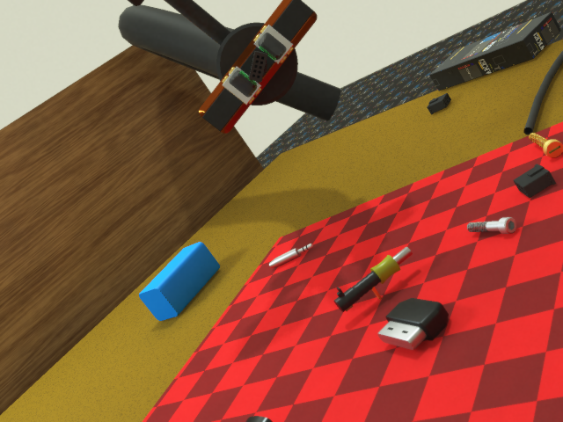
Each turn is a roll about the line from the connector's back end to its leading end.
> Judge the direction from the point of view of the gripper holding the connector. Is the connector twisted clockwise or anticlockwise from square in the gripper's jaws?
clockwise

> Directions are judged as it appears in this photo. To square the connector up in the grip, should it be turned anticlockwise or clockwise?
clockwise

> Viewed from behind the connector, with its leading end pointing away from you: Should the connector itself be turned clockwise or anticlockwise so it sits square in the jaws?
anticlockwise
